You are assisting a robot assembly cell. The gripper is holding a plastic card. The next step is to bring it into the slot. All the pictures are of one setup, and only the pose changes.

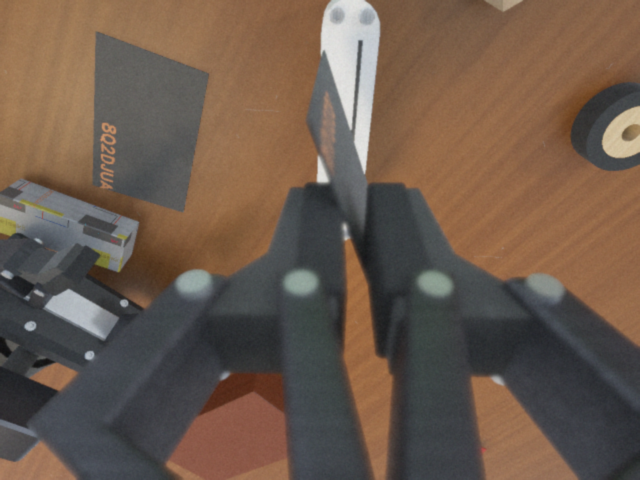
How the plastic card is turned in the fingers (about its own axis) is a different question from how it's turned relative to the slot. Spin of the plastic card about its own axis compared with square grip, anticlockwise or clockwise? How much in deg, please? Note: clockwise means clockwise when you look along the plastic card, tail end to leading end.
20° anticlockwise
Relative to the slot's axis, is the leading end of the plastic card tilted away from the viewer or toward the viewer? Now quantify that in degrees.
1° away
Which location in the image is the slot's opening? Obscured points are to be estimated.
(354, 114)

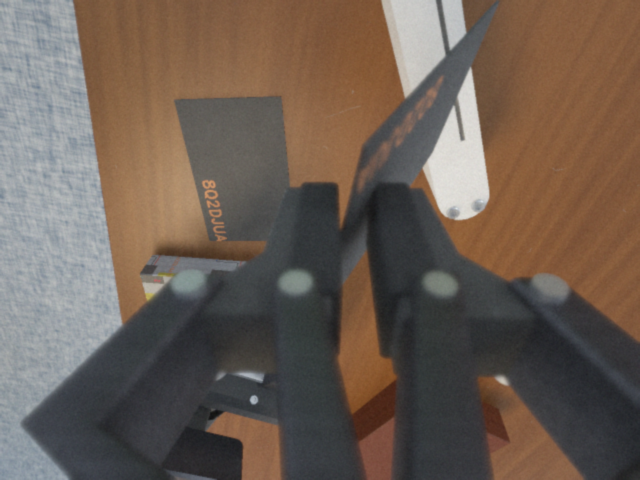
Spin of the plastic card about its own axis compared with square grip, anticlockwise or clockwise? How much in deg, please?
9° clockwise
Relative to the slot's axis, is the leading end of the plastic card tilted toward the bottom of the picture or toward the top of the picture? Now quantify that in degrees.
11° up
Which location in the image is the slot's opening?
(450, 70)

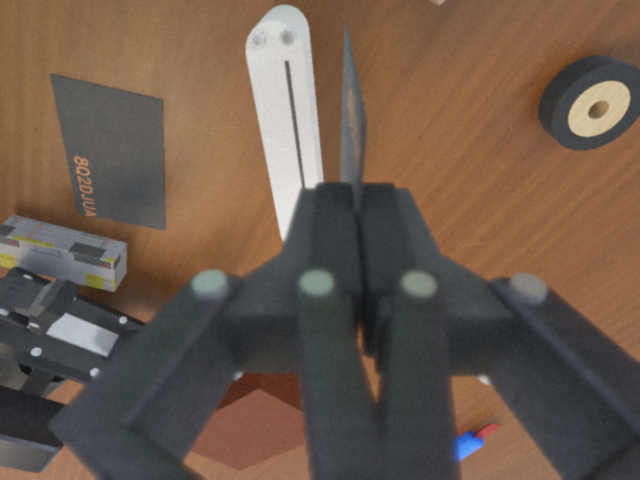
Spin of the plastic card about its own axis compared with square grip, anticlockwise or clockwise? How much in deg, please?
0°
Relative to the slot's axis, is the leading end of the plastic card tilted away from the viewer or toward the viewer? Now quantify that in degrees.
0°
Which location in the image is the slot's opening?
(296, 131)
